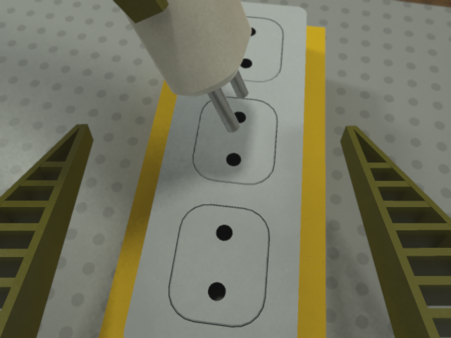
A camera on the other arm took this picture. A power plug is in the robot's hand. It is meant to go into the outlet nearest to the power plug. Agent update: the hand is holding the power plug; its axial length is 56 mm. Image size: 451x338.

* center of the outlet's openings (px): [236, 137]
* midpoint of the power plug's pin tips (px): [239, 111]
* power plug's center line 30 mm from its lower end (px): [198, 28]
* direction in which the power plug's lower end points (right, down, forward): [0.41, 0.70, 0.59]
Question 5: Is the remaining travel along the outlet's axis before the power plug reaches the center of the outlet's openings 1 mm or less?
no
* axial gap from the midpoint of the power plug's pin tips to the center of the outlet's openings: 18 mm
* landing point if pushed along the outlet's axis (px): [237, 139]
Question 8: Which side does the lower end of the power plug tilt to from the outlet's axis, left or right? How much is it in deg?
right, 26 degrees
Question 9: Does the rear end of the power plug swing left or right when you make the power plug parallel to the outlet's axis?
right
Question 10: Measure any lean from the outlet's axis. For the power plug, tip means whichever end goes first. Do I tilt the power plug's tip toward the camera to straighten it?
No.
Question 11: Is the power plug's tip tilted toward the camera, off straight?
Yes.
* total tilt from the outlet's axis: 33 degrees
